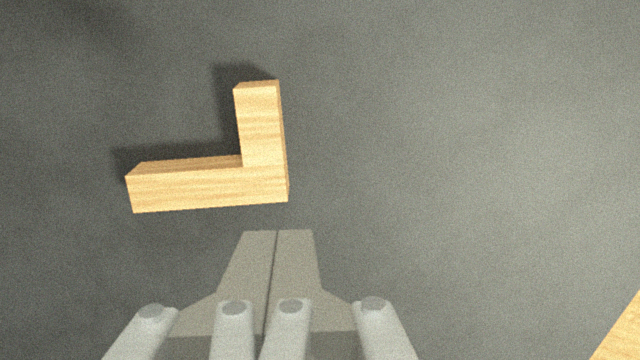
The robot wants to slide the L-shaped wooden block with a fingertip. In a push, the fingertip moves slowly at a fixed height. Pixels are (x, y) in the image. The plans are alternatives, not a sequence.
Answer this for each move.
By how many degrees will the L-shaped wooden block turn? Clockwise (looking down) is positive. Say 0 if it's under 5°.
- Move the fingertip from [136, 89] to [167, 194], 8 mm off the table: -25
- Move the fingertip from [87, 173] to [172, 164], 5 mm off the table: 0
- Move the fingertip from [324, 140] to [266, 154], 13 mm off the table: 0
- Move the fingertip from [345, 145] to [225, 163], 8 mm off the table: 0
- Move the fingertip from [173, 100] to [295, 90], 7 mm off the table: 39
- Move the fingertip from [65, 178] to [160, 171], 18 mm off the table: 0
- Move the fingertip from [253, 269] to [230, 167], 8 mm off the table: 0
